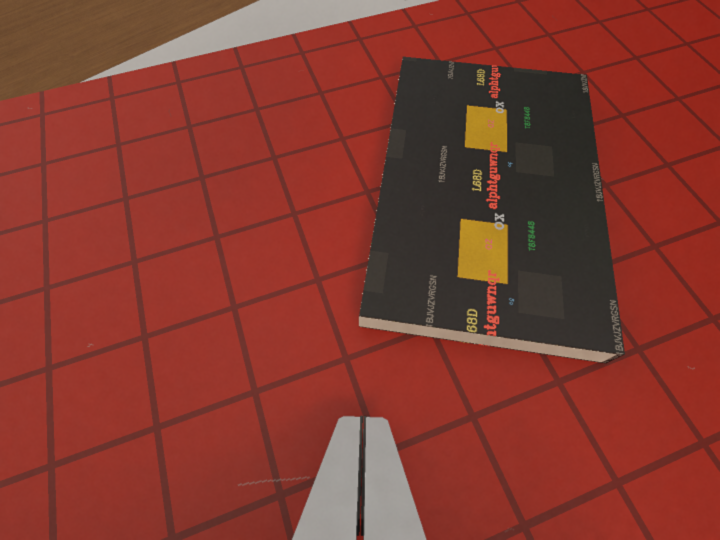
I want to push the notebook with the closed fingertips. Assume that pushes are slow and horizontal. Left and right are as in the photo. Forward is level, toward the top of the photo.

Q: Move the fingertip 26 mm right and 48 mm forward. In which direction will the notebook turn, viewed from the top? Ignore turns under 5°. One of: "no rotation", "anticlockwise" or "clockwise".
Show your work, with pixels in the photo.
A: The push goes from (363, 423) to (434, 280).
In the photo, it goes mostly up.
The center of mass is at (487, 184).
The push's line passes through the center of mass.
Pushing up, through the center of mass, slides it with almost no turn.
Answer: no rotation

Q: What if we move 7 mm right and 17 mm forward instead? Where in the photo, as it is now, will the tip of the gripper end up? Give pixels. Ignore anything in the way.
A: (383, 369)

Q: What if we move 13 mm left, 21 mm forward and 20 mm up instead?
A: (317, 336)
